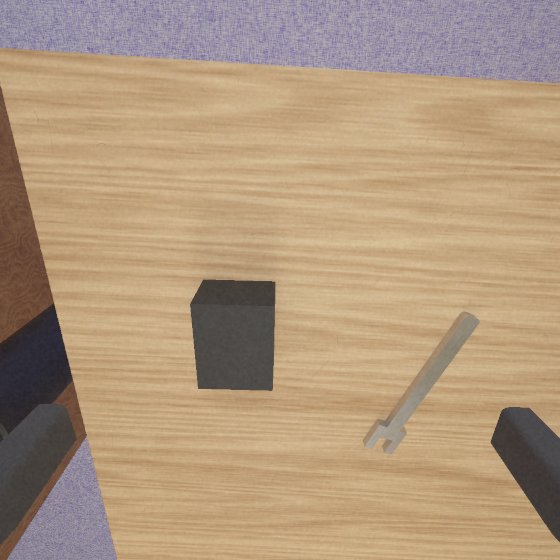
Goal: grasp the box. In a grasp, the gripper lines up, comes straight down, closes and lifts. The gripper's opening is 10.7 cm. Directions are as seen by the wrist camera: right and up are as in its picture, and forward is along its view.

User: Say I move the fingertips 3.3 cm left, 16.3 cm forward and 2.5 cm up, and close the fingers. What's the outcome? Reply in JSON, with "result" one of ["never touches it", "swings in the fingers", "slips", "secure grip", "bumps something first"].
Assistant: {"result": "secure grip"}

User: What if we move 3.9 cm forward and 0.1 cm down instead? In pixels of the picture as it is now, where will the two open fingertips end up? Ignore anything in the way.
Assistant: (138, 381) and (427, 383)

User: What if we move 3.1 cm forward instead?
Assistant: (127, 385) and (437, 387)

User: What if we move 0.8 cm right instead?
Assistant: (104, 423) and (528, 426)

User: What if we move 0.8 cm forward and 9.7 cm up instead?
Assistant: (89, 62) and (477, 61)

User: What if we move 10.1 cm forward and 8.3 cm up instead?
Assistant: (184, 195) and (378, 195)

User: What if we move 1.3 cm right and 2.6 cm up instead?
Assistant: (124, 321) and (548, 323)

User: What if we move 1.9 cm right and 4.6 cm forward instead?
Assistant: (194, 373) and (470, 375)
